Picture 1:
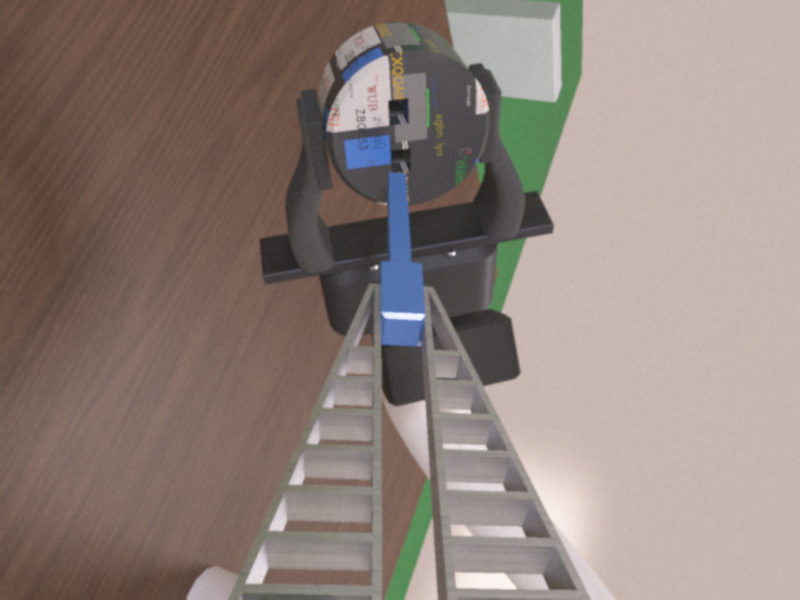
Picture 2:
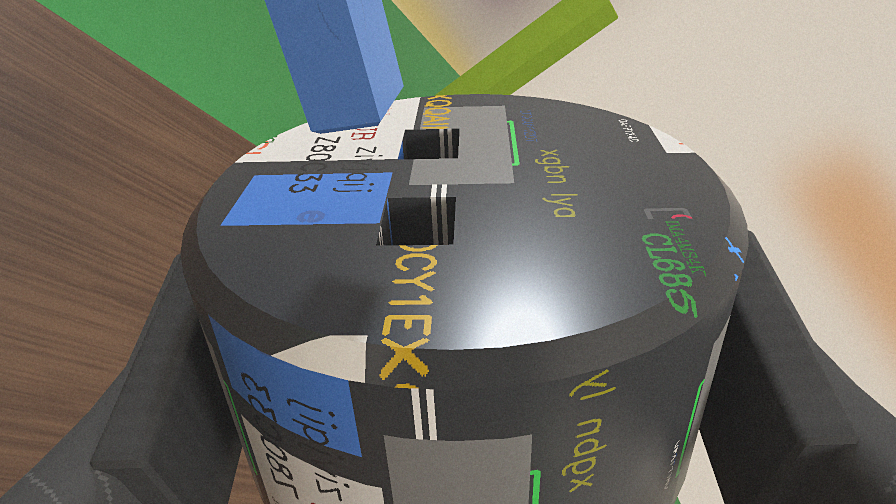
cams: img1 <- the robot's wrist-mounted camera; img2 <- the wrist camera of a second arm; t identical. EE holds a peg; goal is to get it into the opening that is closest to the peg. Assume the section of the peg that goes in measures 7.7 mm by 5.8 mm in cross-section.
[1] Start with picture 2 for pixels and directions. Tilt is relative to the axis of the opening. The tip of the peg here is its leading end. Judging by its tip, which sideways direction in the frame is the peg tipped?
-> Right

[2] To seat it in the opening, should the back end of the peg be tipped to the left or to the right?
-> right

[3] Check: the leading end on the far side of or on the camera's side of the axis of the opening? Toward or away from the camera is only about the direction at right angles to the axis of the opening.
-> Camera's side

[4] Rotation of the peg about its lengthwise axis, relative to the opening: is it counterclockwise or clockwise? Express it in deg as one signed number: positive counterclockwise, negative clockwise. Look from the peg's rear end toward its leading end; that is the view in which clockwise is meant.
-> -7.5

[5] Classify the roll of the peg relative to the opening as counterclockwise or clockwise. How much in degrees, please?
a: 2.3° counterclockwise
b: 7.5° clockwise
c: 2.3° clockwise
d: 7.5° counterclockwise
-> b

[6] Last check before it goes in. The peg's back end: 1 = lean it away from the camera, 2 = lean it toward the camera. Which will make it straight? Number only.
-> 2

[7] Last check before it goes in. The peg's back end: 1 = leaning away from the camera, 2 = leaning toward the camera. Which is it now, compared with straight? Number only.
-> 1
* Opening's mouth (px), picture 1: [401, 160]
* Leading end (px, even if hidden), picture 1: [396, 182]
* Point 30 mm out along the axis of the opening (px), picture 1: [419, 205]
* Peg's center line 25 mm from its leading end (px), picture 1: [397, 223]
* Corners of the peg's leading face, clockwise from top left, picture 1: [390, 172], [404, 173], [402, 191], [388, 190]
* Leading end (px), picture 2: [361, 113]
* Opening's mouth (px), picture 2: [418, 219]
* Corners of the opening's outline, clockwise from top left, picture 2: [387, 197], [456, 196], [453, 244], [375, 245]
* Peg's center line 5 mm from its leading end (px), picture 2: [342, 52]
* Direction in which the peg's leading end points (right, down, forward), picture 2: [0.21, 0.82, 0.53]
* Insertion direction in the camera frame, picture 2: [0.04, 0.84, 0.54]
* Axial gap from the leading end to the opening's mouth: 11 mm
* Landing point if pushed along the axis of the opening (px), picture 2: [375, 229]
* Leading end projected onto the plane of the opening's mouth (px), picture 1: [390, 166]
